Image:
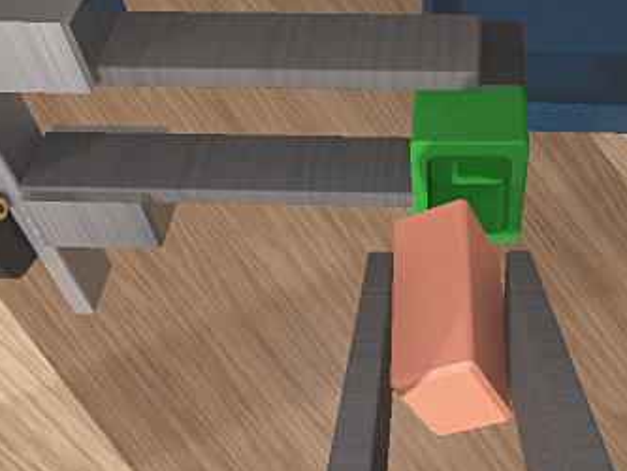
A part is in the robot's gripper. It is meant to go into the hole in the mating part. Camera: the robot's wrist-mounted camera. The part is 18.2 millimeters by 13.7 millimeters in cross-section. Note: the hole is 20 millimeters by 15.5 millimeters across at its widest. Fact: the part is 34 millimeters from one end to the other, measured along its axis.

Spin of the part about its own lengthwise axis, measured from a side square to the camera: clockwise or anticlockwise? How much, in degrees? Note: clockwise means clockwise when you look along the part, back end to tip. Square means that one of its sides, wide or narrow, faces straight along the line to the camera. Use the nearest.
anticlockwise, 22.1°
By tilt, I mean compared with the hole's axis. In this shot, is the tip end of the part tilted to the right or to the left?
It's tilted to the left.
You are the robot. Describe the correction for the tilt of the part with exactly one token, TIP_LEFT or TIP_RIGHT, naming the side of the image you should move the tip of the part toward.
TIP_RIGHT
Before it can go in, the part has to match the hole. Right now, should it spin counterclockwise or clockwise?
clockwise
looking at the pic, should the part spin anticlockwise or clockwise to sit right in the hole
clockwise
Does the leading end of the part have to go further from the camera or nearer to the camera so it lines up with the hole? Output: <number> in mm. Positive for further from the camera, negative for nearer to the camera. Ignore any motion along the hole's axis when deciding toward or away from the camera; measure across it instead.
3
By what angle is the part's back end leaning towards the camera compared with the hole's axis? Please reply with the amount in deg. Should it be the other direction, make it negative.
-1.1
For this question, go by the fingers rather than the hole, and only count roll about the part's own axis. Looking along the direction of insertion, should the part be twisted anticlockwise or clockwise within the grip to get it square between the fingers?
clockwise
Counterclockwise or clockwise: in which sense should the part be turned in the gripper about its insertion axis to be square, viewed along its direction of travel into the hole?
Clockwise
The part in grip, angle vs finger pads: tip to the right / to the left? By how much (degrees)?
0.0°
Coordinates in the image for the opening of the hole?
(468, 197)
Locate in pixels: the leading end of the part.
(448, 240)
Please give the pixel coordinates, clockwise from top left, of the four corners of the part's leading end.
(397, 220), (461, 199), (495, 258), (436, 276)
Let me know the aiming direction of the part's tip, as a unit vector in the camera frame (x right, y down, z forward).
[-0.01, -0.84, 0.54]
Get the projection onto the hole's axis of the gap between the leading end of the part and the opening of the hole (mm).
14 mm
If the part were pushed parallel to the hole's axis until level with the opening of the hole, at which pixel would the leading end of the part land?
(449, 184)
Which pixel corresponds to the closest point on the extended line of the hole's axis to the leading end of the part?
(468, 252)
